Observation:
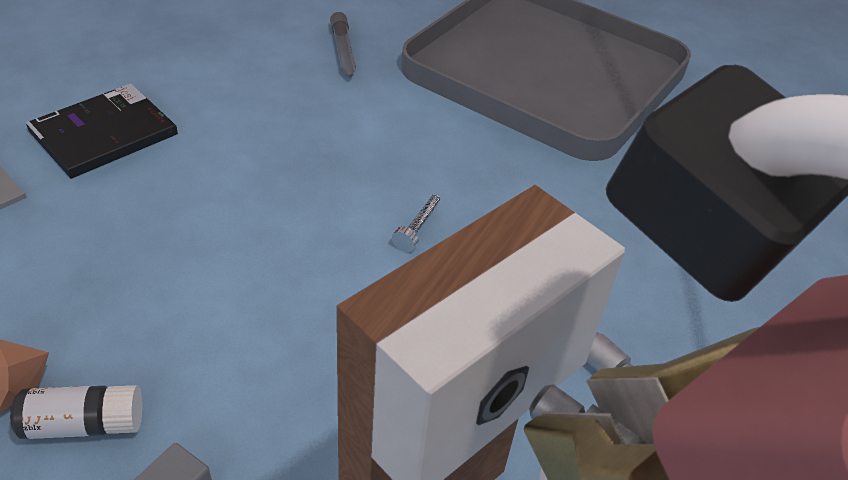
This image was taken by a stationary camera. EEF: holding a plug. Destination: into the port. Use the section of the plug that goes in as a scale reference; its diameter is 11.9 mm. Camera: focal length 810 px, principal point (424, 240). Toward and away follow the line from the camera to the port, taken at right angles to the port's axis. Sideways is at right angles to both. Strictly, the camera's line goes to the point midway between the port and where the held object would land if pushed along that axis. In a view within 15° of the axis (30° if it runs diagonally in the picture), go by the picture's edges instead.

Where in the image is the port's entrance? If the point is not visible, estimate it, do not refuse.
(504, 396)
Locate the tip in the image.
(537, 397)
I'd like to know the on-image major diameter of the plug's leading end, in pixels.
28
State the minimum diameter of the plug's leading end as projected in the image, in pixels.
3
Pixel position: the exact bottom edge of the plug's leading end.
(529, 408)
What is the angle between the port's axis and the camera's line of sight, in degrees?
72
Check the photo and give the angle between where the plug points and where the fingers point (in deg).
56
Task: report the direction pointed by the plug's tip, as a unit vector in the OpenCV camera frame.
[-0.77, -0.54, 0.33]
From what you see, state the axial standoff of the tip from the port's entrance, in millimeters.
5.4
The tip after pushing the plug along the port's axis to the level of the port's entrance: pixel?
(523, 385)
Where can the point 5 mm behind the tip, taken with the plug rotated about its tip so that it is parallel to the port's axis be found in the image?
(550, 408)
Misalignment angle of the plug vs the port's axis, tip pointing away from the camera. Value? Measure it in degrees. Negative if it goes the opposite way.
-9
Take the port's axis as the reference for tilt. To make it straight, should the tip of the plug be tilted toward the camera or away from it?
The tip should be tilted 9° away from the camera.
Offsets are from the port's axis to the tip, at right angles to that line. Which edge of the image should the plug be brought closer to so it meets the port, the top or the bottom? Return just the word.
bottom
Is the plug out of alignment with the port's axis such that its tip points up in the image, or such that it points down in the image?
down
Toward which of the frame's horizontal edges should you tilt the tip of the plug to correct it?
Toward the top edge
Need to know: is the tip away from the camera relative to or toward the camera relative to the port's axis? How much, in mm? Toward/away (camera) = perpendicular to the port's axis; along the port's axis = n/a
7.4 mm away
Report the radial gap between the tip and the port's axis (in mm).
9.7
